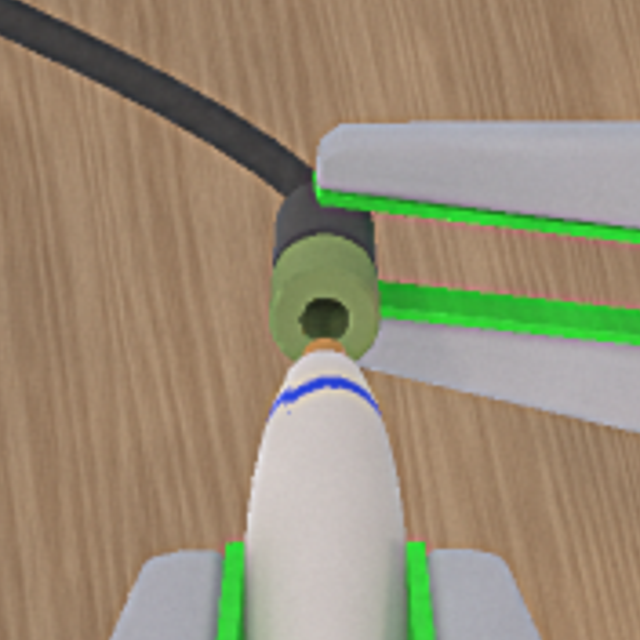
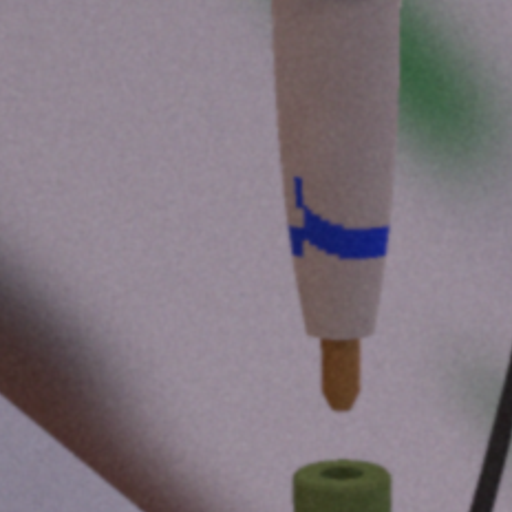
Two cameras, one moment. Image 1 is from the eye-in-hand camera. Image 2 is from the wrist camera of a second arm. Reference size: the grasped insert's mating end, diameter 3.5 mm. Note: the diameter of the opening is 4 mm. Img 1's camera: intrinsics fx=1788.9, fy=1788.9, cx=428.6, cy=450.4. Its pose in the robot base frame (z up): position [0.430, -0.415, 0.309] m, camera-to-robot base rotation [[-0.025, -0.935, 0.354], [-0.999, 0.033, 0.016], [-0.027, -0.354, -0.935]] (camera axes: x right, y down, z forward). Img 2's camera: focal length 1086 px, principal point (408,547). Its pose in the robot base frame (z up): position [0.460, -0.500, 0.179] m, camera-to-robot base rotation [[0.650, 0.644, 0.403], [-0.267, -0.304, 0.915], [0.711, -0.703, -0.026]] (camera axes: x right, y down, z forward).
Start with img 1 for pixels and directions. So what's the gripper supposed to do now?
It's lined up and straight, so push it straight in.
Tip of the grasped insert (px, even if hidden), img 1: (325,350)
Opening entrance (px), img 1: (325,321)
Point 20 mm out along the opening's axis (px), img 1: (325,429)
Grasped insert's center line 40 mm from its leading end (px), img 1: (326,624)
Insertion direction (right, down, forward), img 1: [-0.05, -0.45, 0.89]
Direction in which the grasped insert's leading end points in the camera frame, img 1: [-0.05, -0.45, 0.89]
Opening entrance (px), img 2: (342,472)
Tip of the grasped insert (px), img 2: (341,409)
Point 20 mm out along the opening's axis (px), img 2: (339,248)
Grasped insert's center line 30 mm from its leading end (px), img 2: (336,42)
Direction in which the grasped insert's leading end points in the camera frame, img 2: [-0.01, 0.93, 0.36]
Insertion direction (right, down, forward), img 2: [-0.01, 0.93, 0.36]
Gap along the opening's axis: 6.0 mm
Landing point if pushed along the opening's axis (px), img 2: (342,472)
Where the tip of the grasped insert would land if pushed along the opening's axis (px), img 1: (325,321)
